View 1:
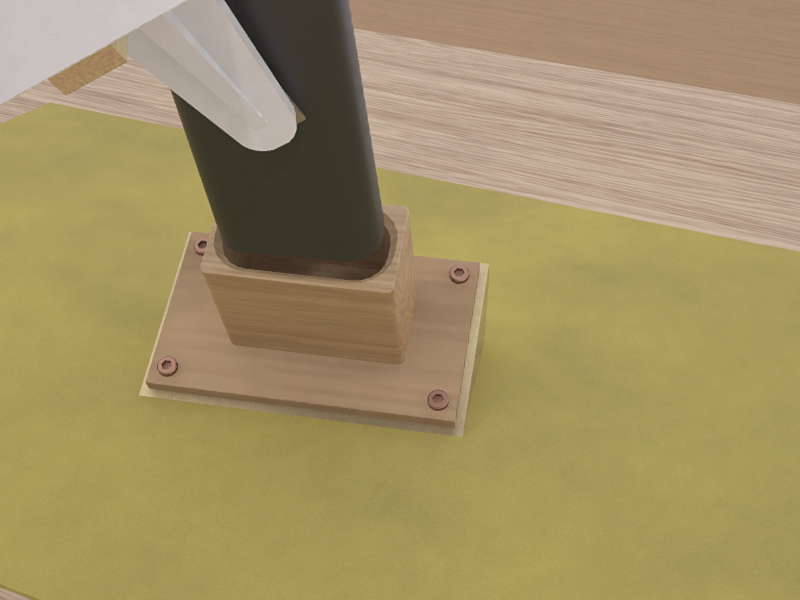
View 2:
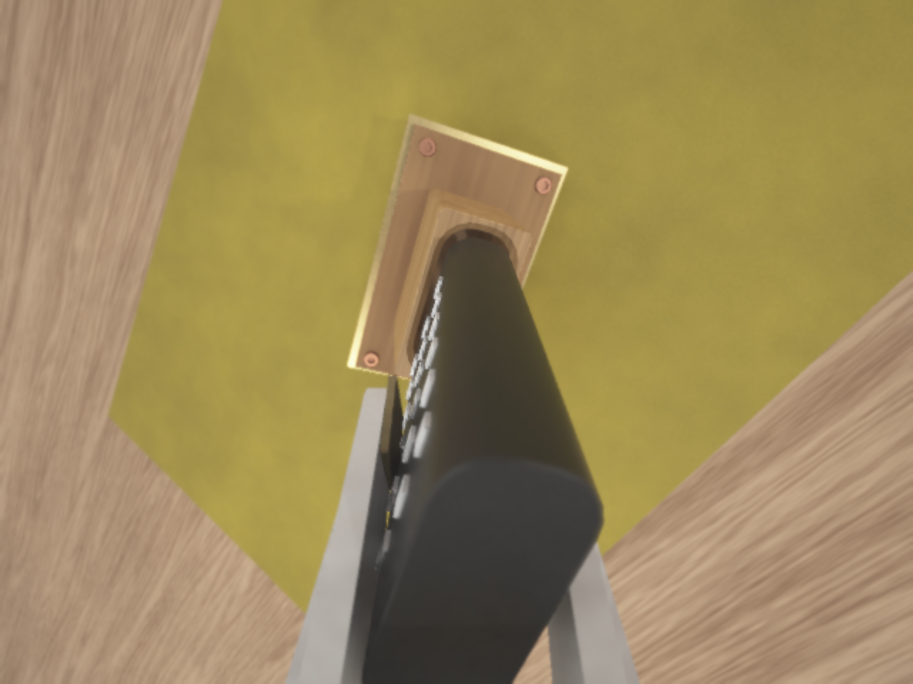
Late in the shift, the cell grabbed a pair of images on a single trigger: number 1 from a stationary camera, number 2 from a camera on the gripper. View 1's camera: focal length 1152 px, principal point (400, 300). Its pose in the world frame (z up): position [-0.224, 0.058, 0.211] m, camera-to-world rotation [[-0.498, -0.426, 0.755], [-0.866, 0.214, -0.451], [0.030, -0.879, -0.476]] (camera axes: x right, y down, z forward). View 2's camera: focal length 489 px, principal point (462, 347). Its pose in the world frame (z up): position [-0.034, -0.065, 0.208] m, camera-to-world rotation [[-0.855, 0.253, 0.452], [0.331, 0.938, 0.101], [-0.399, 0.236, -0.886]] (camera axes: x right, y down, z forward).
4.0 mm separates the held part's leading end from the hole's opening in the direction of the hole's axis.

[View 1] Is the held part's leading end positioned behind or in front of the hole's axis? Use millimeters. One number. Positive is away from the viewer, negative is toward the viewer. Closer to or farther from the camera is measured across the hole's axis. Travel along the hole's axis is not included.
+0.1
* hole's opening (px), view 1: (305, 238)
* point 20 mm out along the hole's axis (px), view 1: (294, 195)
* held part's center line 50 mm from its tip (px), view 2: (465, 408)
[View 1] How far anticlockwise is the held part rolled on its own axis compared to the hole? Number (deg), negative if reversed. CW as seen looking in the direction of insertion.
0
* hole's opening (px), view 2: (460, 307)
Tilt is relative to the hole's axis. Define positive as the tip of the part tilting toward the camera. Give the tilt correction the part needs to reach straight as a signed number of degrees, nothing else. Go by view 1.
-6
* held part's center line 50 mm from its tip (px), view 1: (267, 90)
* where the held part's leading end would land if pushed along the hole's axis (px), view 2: (460, 308)
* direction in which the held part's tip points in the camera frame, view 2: [-0.01, -0.43, 0.90]
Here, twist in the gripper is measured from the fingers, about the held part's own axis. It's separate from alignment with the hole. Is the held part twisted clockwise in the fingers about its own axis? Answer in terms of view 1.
yes
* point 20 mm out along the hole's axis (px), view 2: (470, 335)
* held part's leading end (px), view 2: (462, 313)
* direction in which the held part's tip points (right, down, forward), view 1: [0.09, 0.59, 0.80]
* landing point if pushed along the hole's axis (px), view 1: (304, 238)
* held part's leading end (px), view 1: (302, 229)
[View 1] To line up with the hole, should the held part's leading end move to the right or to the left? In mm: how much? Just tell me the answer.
right, 0.2 mm
